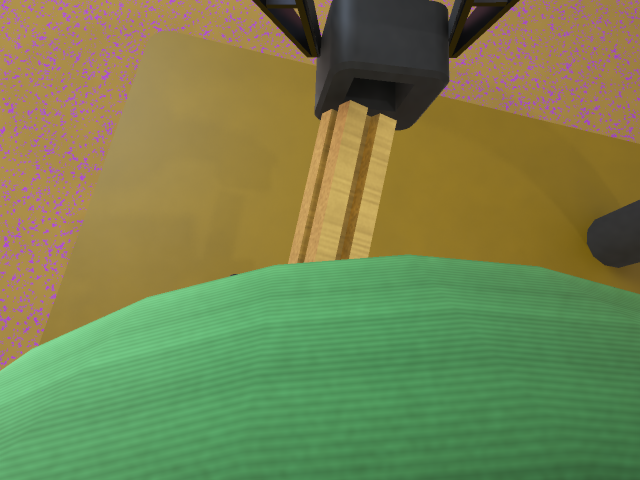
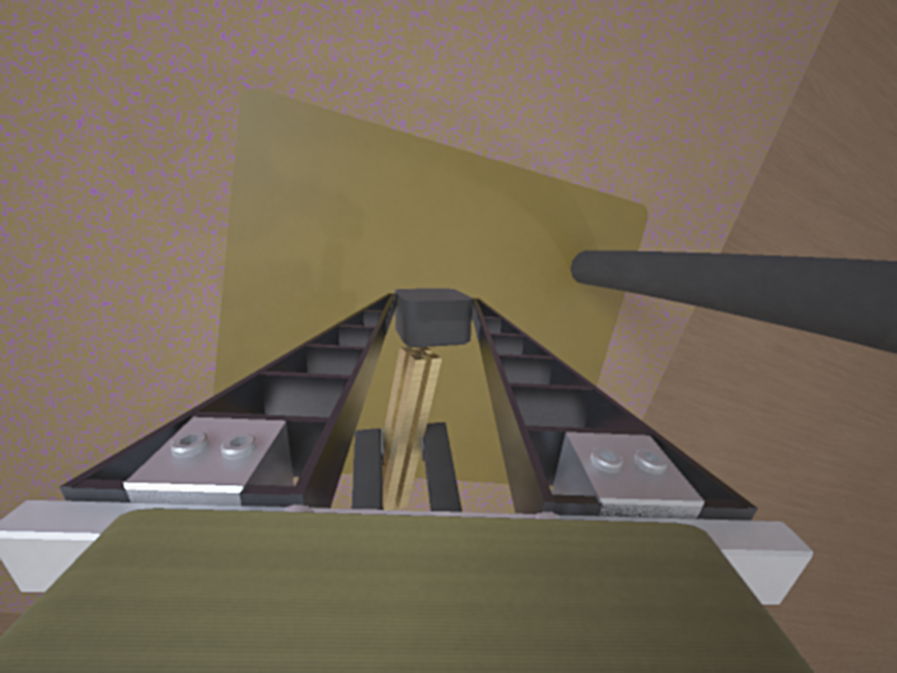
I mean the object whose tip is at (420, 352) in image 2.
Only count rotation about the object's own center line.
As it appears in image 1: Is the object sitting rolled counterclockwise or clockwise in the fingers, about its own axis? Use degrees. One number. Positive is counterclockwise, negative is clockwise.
-26

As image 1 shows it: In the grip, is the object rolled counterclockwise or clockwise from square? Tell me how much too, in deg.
clockwise, 26 degrees

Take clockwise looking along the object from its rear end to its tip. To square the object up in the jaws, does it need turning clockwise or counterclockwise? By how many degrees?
counterclockwise, 26 degrees

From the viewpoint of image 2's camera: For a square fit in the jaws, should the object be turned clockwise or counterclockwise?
clockwise
